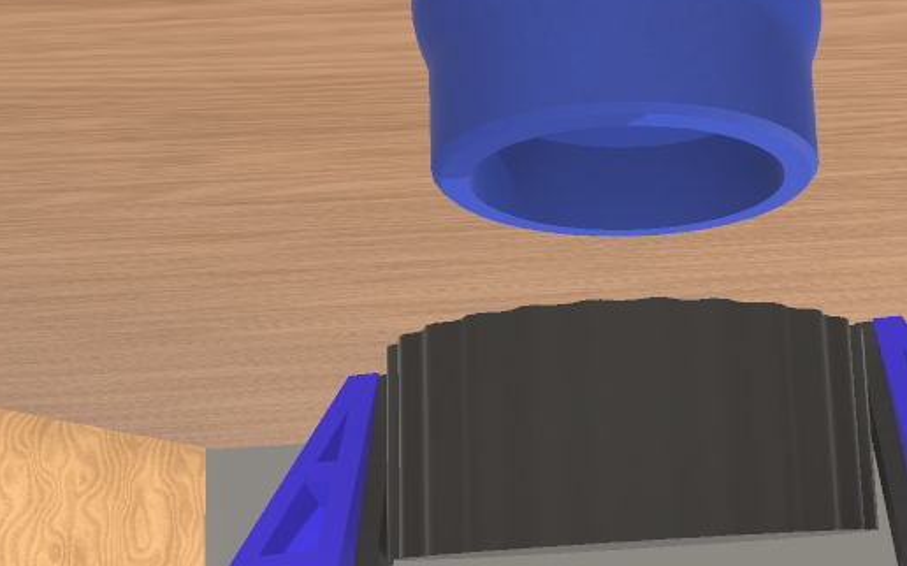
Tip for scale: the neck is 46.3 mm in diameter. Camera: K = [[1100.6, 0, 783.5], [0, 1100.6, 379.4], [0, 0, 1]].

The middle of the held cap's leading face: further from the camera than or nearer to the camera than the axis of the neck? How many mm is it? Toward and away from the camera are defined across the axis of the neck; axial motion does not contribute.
nearer, 7.7 mm
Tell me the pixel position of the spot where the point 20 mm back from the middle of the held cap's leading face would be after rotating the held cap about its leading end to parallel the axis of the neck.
[640, 531]
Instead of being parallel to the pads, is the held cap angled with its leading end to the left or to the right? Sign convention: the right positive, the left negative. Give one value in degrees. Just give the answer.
3
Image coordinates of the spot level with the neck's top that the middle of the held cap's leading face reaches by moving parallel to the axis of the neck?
[623, 163]
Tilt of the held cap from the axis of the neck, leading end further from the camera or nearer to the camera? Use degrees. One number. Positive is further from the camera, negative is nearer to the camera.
0
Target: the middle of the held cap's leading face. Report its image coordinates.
[632, 352]
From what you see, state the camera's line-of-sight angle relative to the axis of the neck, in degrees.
71 degrees
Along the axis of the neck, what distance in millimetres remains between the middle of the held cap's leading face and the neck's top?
22.2 mm
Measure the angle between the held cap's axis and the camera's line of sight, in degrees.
79 degrees
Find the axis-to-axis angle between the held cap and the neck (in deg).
1 degree
